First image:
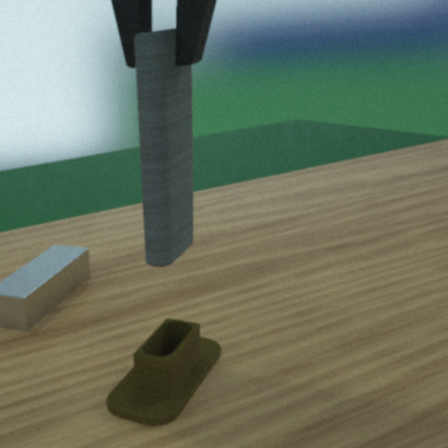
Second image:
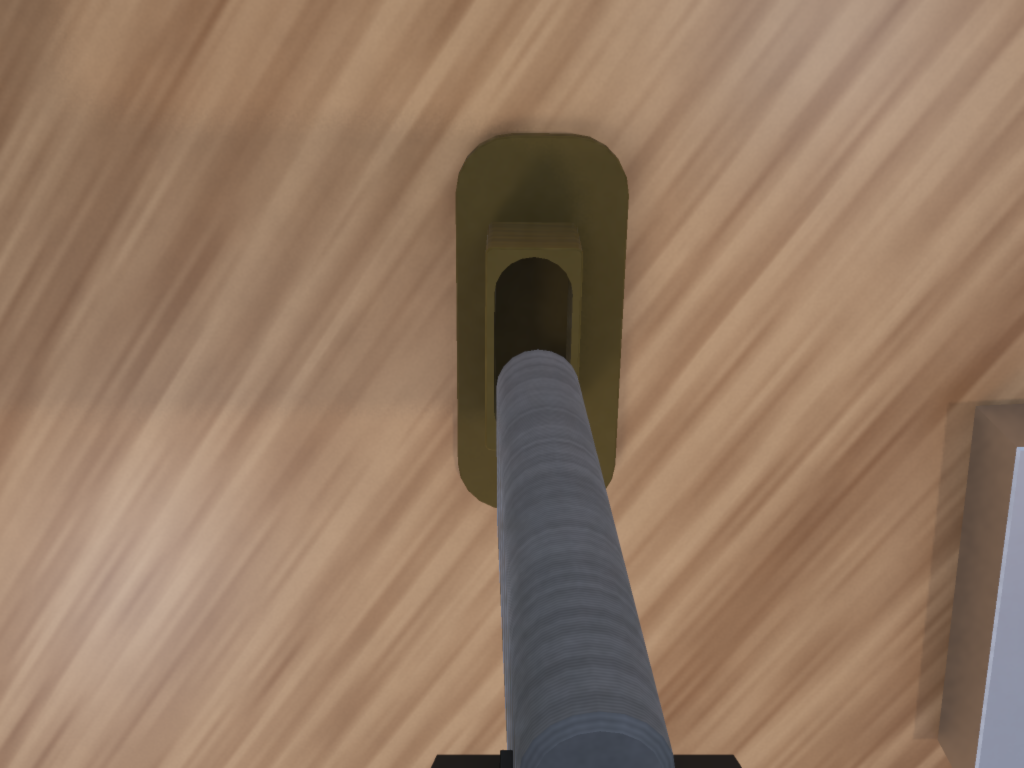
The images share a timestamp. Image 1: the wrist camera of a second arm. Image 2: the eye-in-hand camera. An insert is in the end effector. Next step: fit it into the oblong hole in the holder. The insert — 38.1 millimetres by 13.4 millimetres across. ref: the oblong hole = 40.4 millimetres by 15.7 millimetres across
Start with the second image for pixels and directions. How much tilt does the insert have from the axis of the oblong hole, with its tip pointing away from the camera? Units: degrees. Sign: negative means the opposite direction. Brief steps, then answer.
If it were straight, the insert would be seen about 25° from end-on
It's seen about 25° from end-on
Its rear end leans 25 - 25 = 0°
Answer: 0
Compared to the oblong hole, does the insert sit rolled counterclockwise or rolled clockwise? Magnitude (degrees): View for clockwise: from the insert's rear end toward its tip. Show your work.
Across its tip, its midline runs from (503, 455) to (570, 454)
Matched to the oblong hole, that would run from (503, 455) to (570, 455)
So it's rolled about 1° counterclockwise
Answer: counterclockwise, 1°
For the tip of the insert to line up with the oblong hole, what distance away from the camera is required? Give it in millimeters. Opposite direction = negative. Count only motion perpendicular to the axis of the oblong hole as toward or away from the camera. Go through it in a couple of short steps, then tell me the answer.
The second image: tip at (536, 455), oblong hole at (532, 353)
The first image: tip at (170, 253), oblong hole at (168, 338)
Let g be the gap along the axis, d the offset away from the second image's camera, and s the offset to the right in the second image
s ≈ 0.0 mm
In the second image it looks 17.0 mm out along the axis: 0.34 g + 0.94 d = 17.0
In the first image it looks 40.1 mm out along the axis: 0.88 g + 0.44 d + 0.15 s = 40.1
Solving: g = 44.6 mm, d = 2.0 mm
Answer: -2.0
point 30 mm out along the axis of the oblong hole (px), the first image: (168, 283)
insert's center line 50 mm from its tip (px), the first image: (167, 143)
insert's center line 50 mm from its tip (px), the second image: (558, 622)
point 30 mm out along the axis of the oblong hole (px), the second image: (534, 410)
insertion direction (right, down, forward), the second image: [0.00, -0.37, 0.93]
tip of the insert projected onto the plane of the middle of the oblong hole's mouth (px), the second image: (532, 362)
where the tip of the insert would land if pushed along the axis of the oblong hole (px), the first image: (169, 336)
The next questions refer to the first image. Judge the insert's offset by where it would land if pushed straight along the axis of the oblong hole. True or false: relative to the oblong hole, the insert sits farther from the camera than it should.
True
